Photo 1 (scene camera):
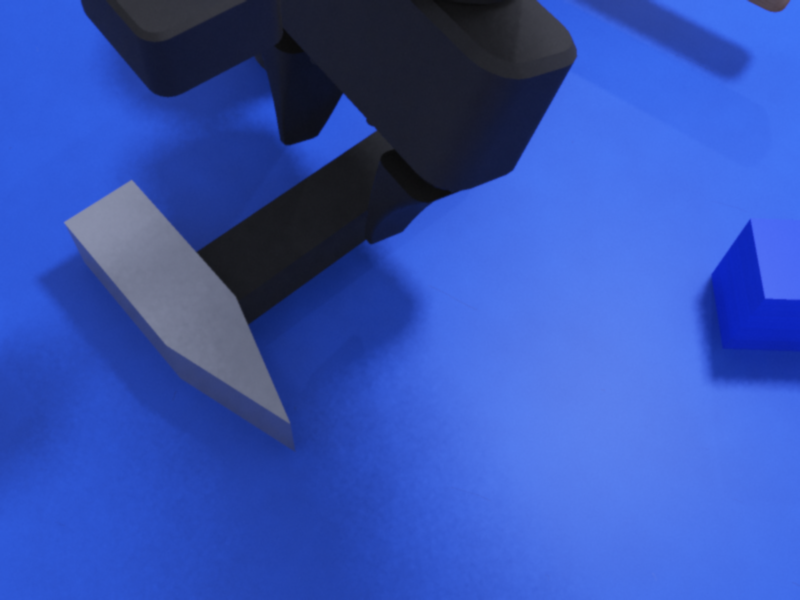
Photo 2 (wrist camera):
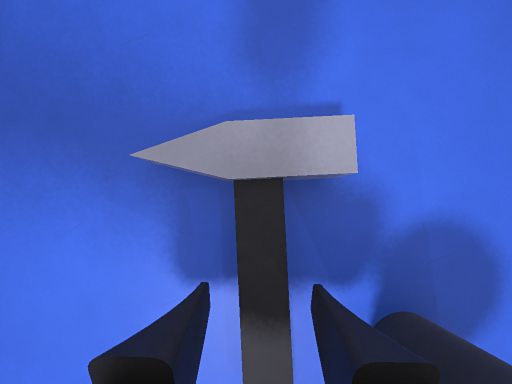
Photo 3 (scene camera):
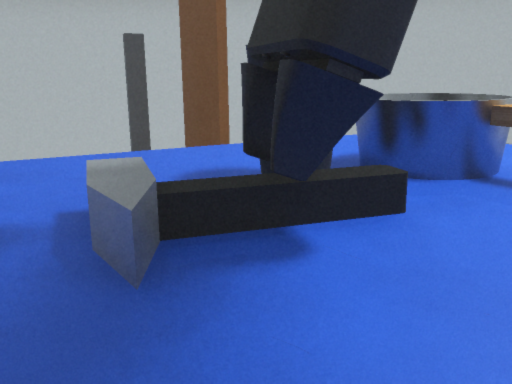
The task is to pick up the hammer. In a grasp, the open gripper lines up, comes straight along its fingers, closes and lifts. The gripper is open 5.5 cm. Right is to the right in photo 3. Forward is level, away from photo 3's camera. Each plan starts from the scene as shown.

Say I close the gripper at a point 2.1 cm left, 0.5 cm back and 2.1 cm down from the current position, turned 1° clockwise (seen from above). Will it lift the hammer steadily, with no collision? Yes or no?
No

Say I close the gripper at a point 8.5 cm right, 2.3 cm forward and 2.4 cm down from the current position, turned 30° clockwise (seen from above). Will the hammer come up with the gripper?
No
